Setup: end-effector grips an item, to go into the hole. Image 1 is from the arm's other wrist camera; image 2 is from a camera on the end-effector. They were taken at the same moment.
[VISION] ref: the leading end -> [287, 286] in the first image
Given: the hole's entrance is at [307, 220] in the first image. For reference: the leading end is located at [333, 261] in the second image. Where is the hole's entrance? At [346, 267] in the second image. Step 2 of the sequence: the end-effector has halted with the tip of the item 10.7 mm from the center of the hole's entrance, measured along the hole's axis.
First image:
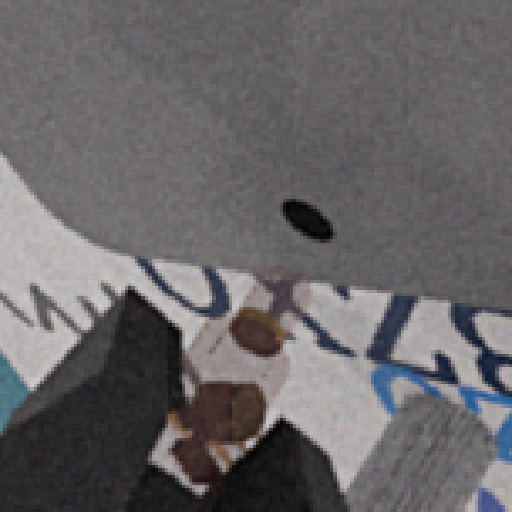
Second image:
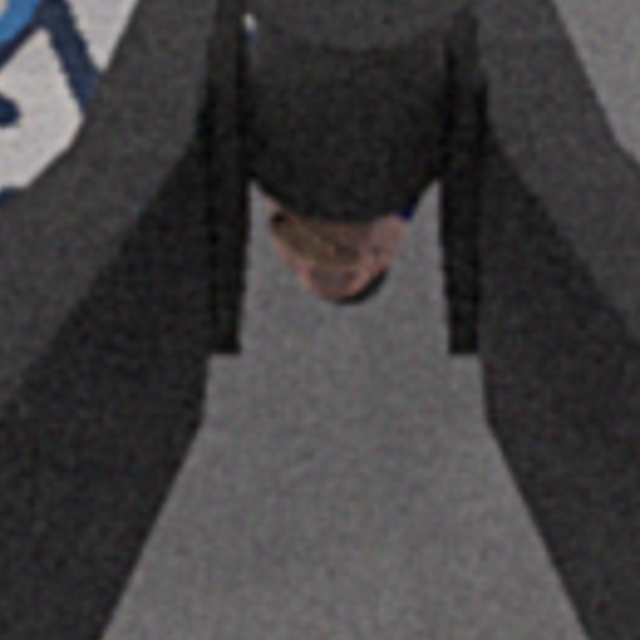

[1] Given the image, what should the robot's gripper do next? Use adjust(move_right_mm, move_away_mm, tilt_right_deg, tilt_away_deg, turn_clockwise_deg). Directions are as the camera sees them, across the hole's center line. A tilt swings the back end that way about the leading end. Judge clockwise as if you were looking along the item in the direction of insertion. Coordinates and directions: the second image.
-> adjust(1.0, 5.1, -1, 10, 0)
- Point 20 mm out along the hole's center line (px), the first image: [216, 352]
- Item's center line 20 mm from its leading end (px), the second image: [339, 175]
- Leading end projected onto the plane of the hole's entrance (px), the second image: [334, 321]
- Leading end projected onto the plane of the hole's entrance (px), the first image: [335, 215]
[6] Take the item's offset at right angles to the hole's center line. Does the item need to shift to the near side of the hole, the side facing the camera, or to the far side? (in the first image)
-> far
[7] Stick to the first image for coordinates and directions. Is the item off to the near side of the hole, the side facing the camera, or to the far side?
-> near
